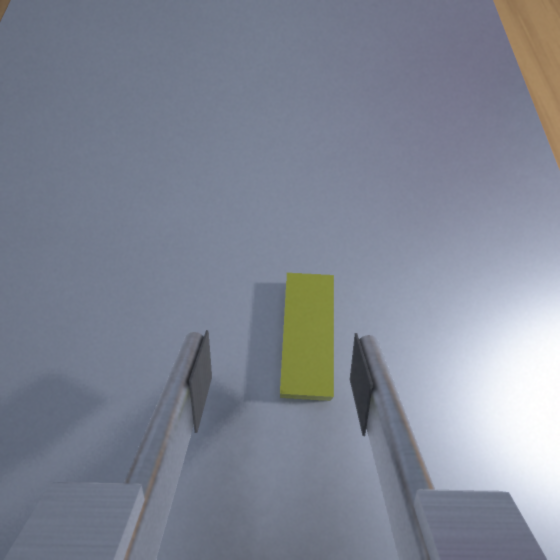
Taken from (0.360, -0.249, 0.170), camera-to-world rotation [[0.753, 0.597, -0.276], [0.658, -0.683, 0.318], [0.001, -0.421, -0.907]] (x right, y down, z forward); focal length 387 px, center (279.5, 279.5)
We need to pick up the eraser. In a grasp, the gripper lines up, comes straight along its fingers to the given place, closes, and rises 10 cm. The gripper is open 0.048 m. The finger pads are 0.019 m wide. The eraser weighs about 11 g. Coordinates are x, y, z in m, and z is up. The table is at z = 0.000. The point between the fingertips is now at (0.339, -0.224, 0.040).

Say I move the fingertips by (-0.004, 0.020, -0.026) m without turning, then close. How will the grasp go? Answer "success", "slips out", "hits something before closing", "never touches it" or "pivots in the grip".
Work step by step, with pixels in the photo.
Open fingertips: (248, 327) and (363, 329)
Their height above the table: 0.015 m
Way in: clear.
The fingers overlap it by 0.007 m from their tips.
Width at the pads: 0.021 m
Once gripped, the pads press on it head-on.
Weight: about 11 g
Center of mass: (307, 334)
The pads can hold that.
Answer: success
